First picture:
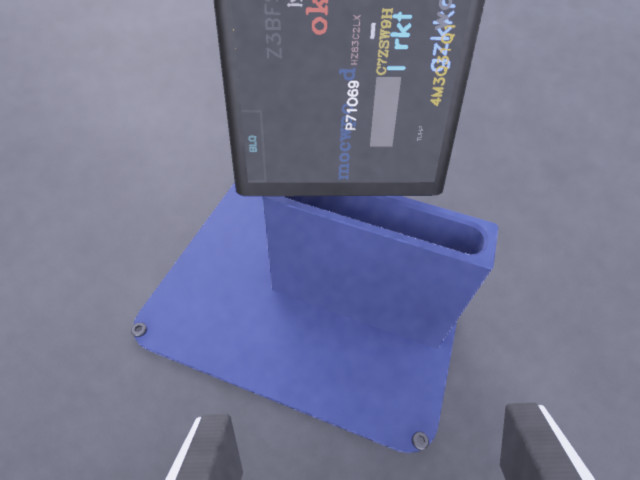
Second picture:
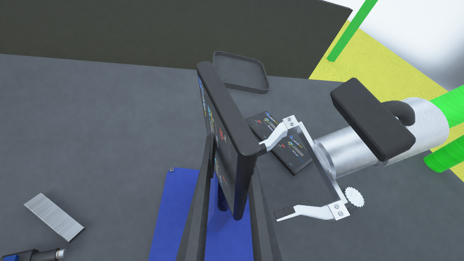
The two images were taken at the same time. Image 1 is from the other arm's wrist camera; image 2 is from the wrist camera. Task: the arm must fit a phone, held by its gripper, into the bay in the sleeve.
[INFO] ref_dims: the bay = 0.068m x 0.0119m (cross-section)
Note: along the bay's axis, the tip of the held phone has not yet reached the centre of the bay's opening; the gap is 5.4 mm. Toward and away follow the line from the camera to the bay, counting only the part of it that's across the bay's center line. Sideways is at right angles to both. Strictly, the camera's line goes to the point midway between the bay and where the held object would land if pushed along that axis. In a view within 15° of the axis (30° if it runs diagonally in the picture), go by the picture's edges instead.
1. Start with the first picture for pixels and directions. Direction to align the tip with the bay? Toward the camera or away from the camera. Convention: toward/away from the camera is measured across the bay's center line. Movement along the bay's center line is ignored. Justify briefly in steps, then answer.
The first picture: tip at [340, 189], bay at [379, 210]
The second picture: tip at [226, 188], bay at [223, 179]
Let g be the gap along the axis, d the offset away from the first picture's camera, and s the offset to the right in the first picture
s ≈ -13.4 mm
In the first picture it looks 3.6 mm out along the axis: 0.68 g + 0.73 d + 0.05 s = 3.6
In the second picture it looks -7.1 mm out along the axis: 0.52 g - 0.48 d + 0.71 s = -7.1
Solving: g = 5.4 mm, d = 0.8 mm
So: Toward

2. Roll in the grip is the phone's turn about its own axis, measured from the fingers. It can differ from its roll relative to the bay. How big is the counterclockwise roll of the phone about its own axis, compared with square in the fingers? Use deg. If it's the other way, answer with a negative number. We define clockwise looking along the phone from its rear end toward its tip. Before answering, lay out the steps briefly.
Across its tip, its midline runs from [238, 190] to [439, 189]
Square in the fingers, that would run from [250, 172] to [443, 209]
So it's rolled about 23° counterclockwise
So: +23

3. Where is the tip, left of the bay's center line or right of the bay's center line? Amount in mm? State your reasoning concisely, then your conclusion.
Tip at [340, 189], bay at [379, 210]
Gap along the axis ≈ 5.4 mm
Pushed straight in, it lands at [339, 201]
Its miss has a component of 41.2 px left
Scale that way ≈ 3.08 px/mm
Offset = 41.2 / 3.08 = 13.4 mm
So: Left, 13.4 mm

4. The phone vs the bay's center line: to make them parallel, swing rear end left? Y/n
No

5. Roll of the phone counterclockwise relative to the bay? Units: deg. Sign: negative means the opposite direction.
+23

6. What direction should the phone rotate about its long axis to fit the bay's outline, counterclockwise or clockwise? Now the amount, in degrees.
Clockwise, 23°

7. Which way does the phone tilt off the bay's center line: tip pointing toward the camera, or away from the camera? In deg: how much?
Toward, 16°

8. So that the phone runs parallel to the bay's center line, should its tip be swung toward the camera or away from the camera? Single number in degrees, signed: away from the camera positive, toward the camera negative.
+16
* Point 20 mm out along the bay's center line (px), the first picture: [390, 163]
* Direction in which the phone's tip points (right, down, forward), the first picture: [-0.03, 0.81, 0.58]
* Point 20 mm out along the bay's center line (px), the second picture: [228, 169]
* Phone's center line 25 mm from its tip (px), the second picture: [225, 179]
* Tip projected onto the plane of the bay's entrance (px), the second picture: [224, 190]

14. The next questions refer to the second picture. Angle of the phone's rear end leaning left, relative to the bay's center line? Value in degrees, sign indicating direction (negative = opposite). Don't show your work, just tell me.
+10

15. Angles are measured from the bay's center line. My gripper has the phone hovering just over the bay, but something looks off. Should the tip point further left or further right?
Further left.
